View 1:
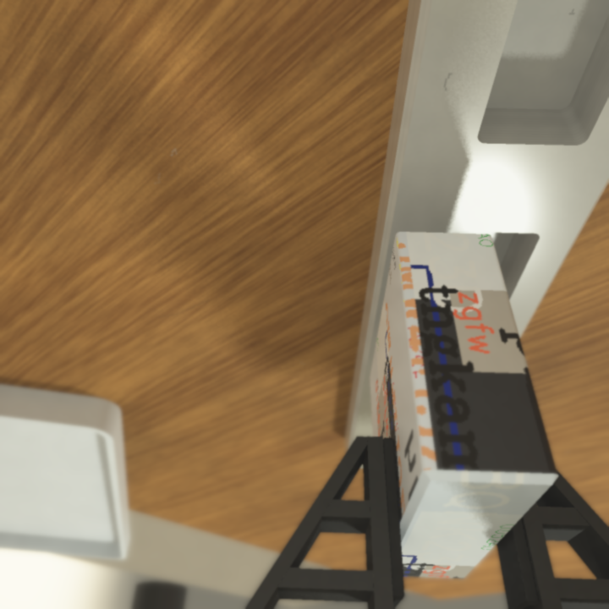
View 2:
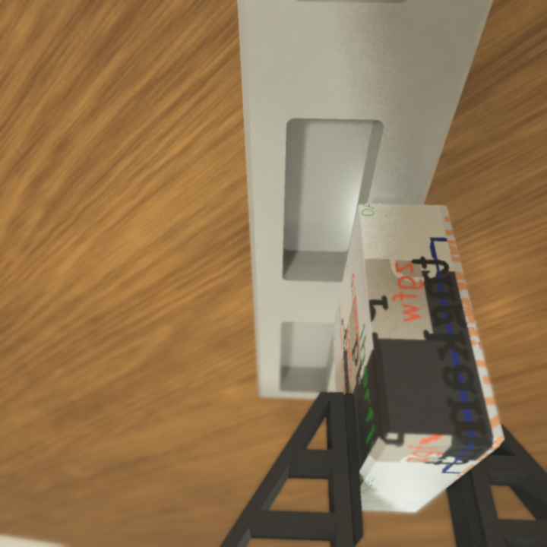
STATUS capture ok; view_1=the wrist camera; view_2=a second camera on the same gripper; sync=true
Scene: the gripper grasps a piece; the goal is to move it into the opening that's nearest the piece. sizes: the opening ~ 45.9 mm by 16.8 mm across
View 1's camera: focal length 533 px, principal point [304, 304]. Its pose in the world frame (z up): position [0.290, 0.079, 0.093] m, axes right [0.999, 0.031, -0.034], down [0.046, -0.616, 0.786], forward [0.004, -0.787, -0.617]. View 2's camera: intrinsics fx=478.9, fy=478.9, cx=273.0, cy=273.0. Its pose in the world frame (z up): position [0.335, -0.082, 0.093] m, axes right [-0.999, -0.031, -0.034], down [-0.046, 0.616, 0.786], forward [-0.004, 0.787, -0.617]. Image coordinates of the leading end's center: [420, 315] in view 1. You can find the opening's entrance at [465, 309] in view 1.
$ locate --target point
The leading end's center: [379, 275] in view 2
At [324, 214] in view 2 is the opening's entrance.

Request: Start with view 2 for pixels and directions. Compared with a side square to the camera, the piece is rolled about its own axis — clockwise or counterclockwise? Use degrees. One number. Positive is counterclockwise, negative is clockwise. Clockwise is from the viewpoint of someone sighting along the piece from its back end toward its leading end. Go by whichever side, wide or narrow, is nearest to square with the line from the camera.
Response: -14
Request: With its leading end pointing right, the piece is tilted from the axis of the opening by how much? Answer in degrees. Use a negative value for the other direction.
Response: 0
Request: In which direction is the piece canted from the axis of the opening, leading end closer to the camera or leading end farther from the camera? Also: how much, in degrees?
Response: closer, 2°
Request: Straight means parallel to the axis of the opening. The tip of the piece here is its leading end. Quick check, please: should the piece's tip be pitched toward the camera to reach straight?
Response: No
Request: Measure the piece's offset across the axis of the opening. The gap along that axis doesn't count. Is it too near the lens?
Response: No
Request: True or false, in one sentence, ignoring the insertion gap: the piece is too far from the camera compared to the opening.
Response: True, it is too far from the camera.
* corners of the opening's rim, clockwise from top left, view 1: [449, 231], [542, 233], [477, 366], [409, 364]
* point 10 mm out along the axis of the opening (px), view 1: [472, 347]
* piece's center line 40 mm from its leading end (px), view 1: [449, 530]
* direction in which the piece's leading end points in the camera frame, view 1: [0.03, -0.77, 0.64]
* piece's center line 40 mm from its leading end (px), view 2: [403, 476]
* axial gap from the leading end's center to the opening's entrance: 8.8 mm
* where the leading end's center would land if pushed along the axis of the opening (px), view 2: [375, 244]
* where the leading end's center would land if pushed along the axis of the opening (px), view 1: [415, 280]
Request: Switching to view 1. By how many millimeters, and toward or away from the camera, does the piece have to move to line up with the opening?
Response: 12.0 mm away from the camera.
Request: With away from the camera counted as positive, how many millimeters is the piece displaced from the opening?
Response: -12.0 mm
